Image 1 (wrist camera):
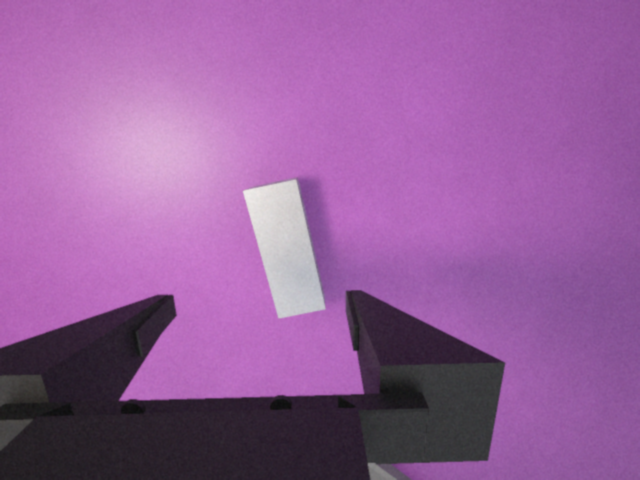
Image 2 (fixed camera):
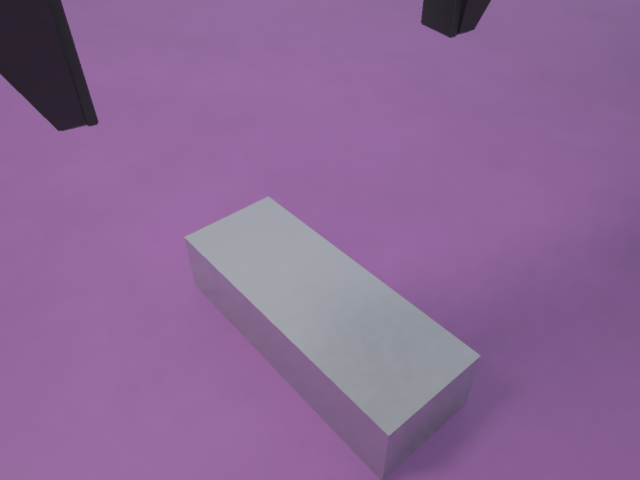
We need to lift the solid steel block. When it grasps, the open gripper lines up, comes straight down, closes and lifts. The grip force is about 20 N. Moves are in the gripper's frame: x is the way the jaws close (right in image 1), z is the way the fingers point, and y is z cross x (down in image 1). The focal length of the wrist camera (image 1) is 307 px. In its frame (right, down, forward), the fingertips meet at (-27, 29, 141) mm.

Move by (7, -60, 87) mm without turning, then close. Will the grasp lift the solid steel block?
No.

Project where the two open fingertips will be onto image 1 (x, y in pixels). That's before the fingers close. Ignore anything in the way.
(228, 162) and (343, 160)

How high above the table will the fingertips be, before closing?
6 mm

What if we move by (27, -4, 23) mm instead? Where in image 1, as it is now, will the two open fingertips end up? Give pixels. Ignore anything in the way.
(245, 276) and (392, 273)
